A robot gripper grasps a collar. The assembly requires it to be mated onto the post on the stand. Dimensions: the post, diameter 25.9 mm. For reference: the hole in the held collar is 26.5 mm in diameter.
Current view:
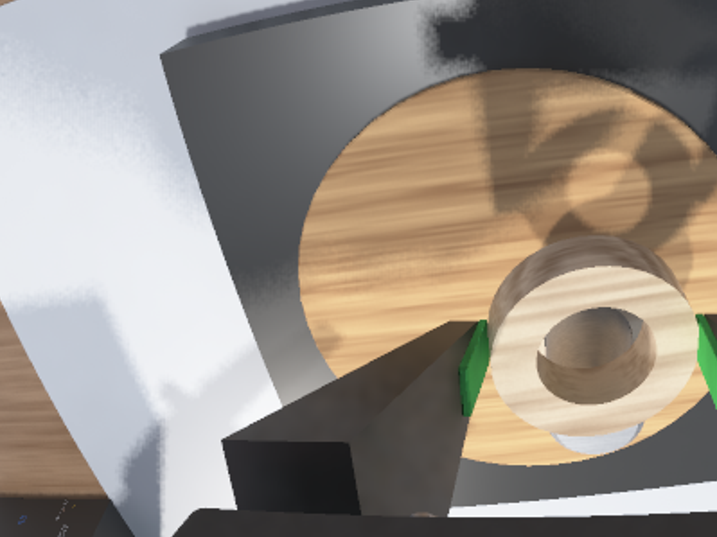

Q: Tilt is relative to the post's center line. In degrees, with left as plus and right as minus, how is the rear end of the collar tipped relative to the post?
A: -5.9°
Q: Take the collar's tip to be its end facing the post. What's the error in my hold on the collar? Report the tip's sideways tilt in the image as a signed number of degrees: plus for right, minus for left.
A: -5.9°
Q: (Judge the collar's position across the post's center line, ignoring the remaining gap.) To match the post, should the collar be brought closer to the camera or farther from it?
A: Farther
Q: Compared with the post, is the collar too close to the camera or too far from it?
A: Too close
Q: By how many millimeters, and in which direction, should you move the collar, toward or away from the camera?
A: 33.8 mm away from the camera
